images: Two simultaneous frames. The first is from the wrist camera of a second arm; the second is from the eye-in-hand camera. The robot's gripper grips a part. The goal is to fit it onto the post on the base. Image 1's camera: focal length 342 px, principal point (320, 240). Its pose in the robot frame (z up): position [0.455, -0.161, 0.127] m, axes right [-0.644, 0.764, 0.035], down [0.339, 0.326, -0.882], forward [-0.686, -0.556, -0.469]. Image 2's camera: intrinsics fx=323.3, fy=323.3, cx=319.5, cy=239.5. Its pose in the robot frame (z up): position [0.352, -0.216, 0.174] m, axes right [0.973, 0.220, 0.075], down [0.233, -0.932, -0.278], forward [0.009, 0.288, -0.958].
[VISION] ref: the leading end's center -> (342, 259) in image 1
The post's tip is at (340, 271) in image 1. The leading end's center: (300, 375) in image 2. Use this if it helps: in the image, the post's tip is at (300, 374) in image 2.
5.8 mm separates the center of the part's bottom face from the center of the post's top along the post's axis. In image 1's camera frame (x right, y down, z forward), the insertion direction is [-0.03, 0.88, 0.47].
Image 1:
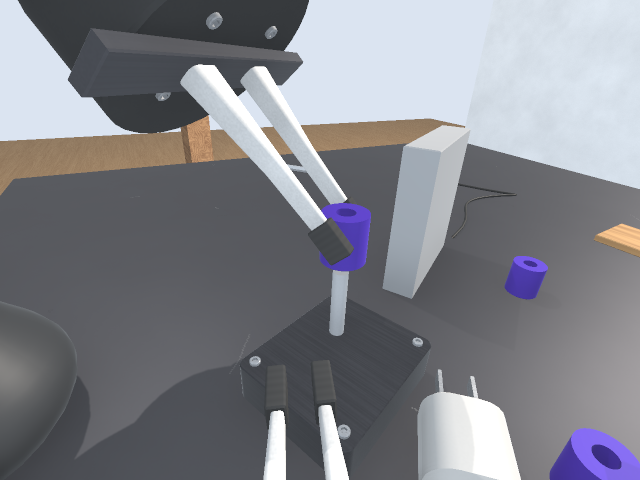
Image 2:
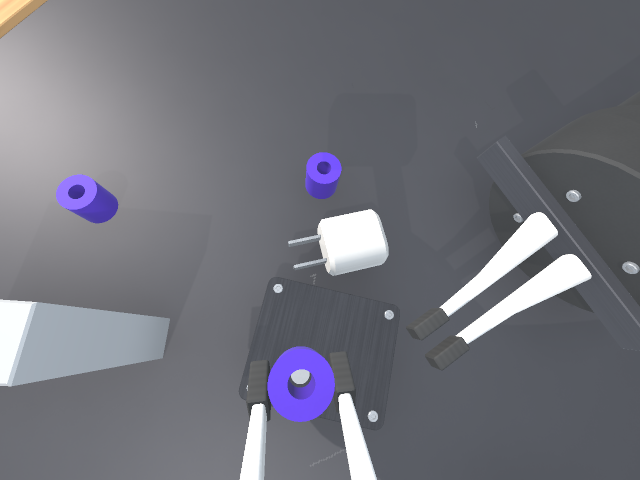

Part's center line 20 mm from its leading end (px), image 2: (301, 384)
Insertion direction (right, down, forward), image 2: [-0.08, 0.28, 0.96]

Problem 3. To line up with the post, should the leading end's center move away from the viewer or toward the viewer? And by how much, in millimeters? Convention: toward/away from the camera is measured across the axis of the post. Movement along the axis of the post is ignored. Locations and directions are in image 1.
0.0 mm
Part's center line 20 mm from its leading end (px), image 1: (346, 213)
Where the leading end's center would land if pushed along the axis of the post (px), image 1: (341, 271)

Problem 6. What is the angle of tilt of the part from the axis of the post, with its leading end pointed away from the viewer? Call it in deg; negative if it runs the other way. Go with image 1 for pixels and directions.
0
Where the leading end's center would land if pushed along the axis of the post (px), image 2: (300, 373)
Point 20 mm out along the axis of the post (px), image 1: (344, 227)
